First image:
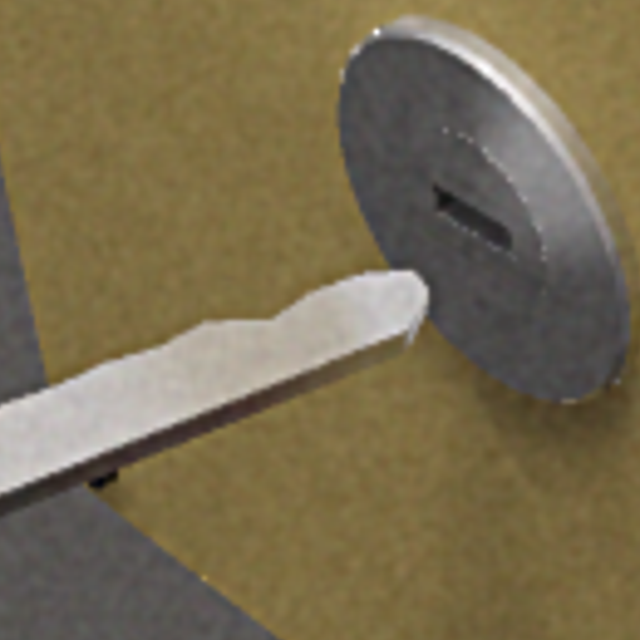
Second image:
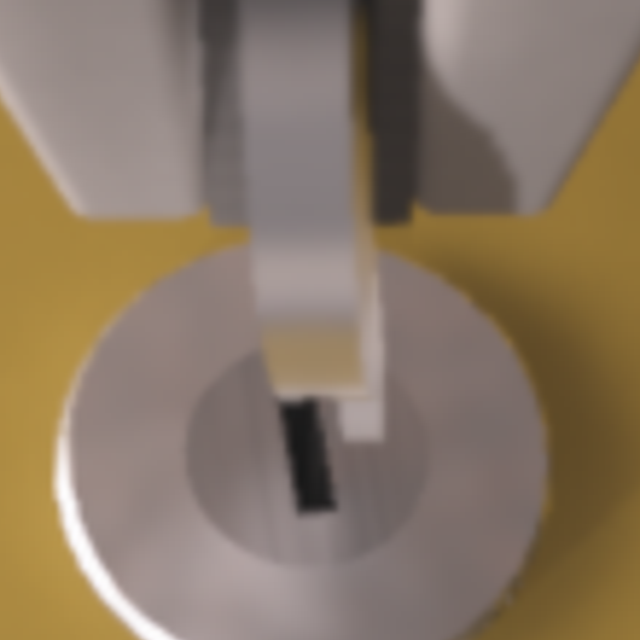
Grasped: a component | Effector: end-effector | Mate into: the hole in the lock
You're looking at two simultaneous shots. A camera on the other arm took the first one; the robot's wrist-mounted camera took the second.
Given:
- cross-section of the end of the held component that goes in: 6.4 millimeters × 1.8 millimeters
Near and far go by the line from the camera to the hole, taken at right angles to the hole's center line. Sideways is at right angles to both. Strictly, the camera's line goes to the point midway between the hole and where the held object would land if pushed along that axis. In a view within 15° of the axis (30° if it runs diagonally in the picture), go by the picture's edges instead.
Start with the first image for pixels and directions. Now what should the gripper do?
Swing the component's rear end 10.9° toward the bottom of the picture, pivoting on its tip. Twist it 9.0° anticlockwise, as seen from its rear end. Move the component 1.7 mm toward the top of the picture and 2.1 mm toward the viewer. Then slide it straight in.
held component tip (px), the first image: (418, 291)
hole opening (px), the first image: (473, 220)
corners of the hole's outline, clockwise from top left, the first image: (434, 183), (510, 229), (514, 257), (437, 211)
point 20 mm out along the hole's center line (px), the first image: (211, 394)
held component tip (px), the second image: (365, 414)
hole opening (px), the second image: (307, 453)
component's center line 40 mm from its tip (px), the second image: (320, 76)
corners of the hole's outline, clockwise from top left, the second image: (276, 396), (317, 391), (338, 511), (296, 517)
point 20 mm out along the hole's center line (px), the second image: (328, 264)
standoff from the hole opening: 4.5 mm
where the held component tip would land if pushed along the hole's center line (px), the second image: (359, 451)
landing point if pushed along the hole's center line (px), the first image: (474, 253)

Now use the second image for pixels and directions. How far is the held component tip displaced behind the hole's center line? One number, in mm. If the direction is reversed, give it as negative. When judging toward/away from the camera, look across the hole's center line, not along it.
0.5
